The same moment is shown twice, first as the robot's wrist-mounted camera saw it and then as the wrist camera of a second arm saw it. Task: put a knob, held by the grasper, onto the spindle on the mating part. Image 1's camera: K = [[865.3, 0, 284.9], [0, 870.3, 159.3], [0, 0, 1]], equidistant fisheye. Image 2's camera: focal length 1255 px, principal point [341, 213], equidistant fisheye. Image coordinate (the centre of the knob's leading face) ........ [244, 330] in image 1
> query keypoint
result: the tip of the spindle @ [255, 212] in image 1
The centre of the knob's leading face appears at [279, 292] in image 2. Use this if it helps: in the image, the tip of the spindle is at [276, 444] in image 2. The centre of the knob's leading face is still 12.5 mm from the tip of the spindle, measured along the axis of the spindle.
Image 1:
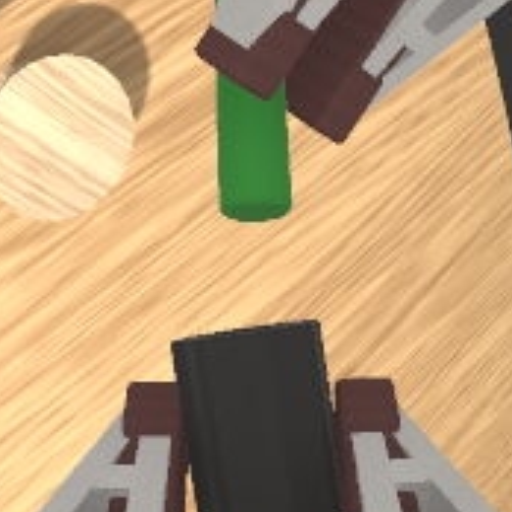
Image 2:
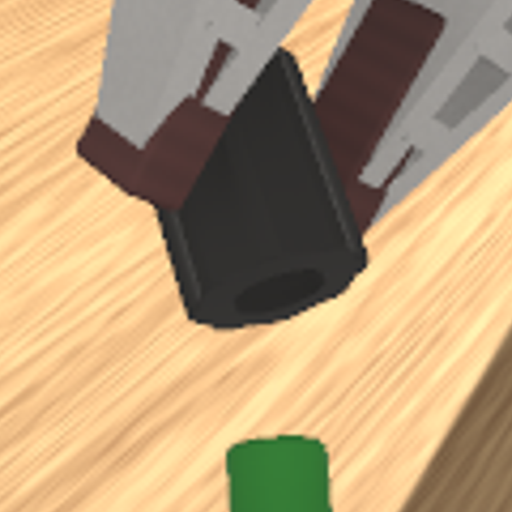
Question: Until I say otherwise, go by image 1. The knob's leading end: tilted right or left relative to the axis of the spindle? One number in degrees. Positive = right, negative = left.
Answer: -6
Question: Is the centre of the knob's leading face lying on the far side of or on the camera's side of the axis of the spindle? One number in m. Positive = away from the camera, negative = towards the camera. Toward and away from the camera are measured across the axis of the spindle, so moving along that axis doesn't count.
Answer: -0.0001
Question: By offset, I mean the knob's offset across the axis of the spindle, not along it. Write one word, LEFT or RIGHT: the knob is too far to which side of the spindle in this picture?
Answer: LEFT
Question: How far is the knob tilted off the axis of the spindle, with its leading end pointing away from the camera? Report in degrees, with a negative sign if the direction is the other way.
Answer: -13
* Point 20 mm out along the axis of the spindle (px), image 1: [264, 402]
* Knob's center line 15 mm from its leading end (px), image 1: [266, 473]
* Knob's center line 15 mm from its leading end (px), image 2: [227, 134]
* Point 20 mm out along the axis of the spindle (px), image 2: [260, 200]
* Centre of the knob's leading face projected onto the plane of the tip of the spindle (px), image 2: [290, 445]
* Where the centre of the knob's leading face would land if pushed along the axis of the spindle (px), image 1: [240, 213]
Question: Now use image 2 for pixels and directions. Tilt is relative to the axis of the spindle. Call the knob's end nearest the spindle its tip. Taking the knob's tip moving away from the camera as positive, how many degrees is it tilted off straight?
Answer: -3°
